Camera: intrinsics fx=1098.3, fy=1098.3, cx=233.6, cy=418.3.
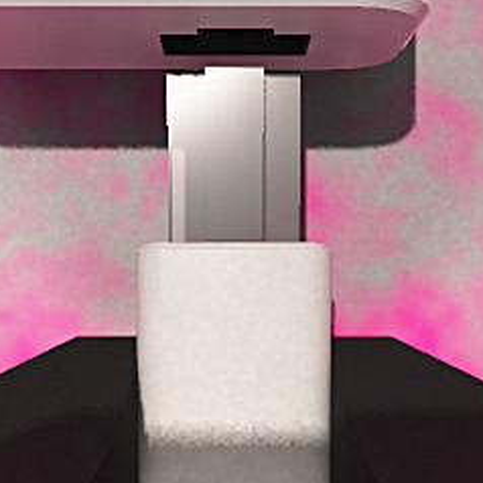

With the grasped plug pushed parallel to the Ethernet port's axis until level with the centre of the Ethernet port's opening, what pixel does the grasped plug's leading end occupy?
x=234, y=48

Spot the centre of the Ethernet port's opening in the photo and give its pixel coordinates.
x=235, y=45

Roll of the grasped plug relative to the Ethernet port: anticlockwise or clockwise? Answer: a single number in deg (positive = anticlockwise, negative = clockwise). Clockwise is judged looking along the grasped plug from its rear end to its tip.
0

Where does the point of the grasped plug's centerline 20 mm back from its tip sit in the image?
x=234, y=300

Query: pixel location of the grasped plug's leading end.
x=234, y=77

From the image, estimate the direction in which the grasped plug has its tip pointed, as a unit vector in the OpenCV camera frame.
[0.00, -0.99, -0.11]

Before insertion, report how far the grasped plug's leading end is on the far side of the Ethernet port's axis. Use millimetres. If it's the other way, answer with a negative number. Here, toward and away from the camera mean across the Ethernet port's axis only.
1.1

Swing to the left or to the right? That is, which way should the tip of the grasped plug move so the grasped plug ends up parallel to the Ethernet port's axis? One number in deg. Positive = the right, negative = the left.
0
